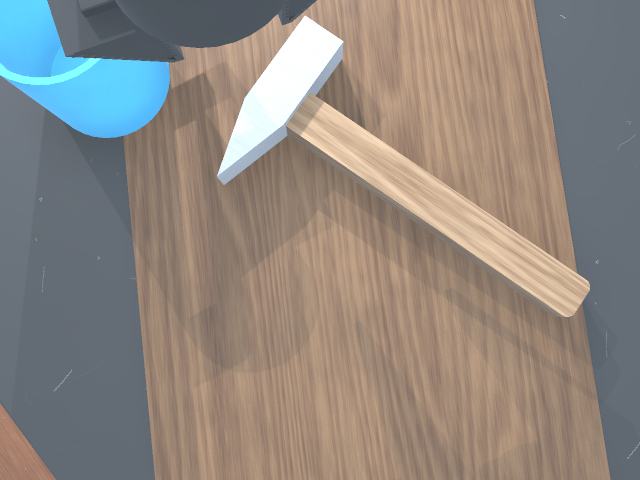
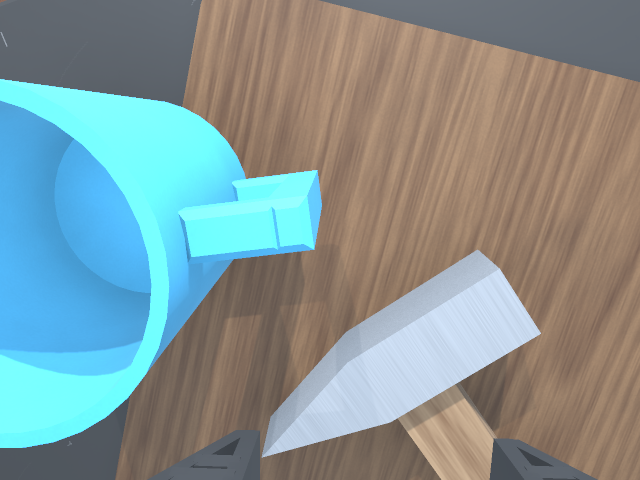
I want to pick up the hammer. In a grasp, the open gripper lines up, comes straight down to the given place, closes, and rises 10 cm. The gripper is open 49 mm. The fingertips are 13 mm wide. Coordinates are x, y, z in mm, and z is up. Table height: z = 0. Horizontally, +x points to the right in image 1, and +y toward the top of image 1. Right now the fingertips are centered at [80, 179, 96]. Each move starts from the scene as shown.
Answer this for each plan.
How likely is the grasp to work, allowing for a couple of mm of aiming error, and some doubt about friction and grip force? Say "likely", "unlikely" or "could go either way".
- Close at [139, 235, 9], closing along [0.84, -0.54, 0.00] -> unlikely
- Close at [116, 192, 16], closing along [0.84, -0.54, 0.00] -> likely
